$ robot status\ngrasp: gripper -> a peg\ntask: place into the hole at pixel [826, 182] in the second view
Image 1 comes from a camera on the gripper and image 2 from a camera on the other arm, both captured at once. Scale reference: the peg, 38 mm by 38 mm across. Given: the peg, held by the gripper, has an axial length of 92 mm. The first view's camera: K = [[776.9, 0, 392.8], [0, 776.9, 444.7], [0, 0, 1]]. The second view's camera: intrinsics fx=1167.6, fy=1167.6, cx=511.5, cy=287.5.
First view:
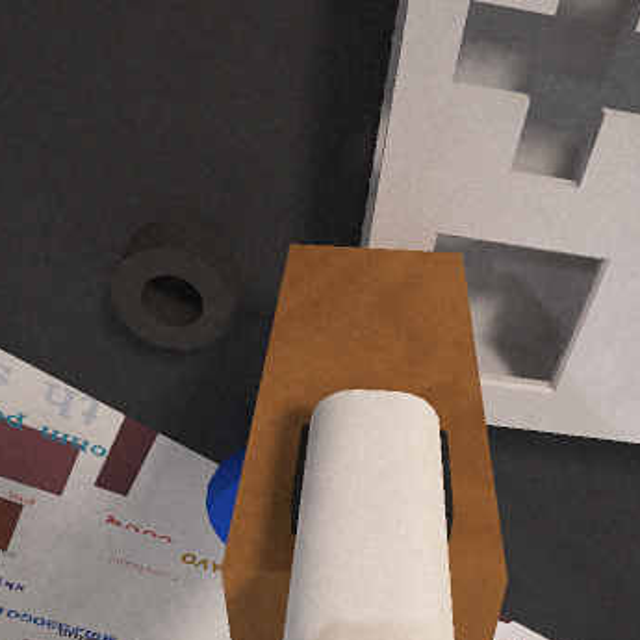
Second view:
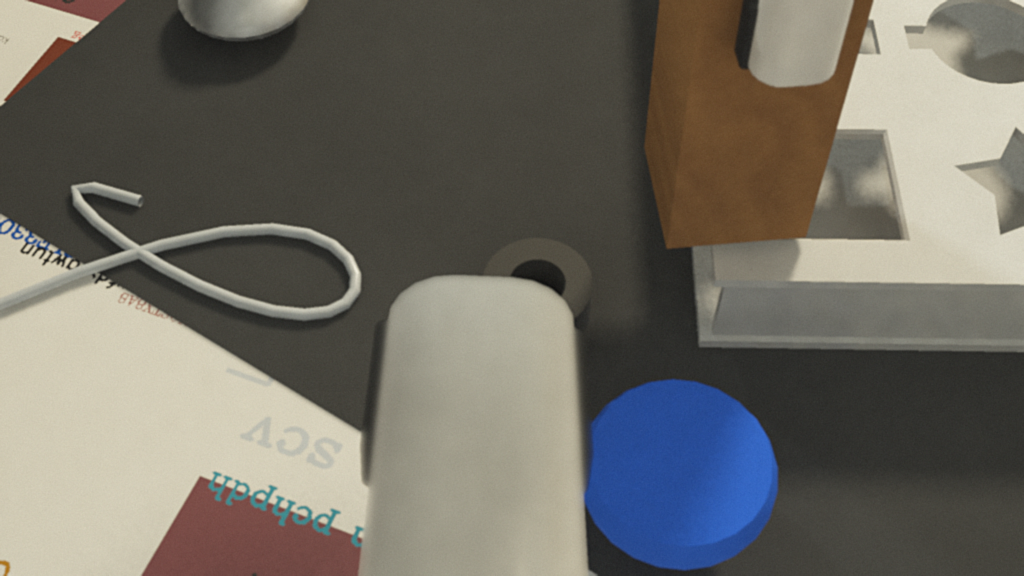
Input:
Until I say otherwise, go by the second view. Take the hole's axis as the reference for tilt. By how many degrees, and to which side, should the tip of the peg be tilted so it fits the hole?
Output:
2° to the left
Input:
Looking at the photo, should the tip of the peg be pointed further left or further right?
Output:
It should be pointed further left.
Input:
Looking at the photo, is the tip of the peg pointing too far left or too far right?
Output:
It's pointing too far right.
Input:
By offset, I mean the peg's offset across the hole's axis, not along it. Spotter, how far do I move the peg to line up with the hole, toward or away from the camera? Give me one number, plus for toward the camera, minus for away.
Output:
-13.5 mm
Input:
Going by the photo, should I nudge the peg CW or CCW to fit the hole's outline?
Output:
Nudge it 6° CW.
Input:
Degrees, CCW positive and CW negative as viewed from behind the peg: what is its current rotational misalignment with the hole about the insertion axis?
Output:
6°
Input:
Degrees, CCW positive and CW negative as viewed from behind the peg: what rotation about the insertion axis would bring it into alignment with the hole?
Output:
-6°
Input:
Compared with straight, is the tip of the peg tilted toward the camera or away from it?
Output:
The tip is tilted 3° toward the camera.
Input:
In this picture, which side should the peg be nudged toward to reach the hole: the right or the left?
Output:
It should be nudged toward the right.
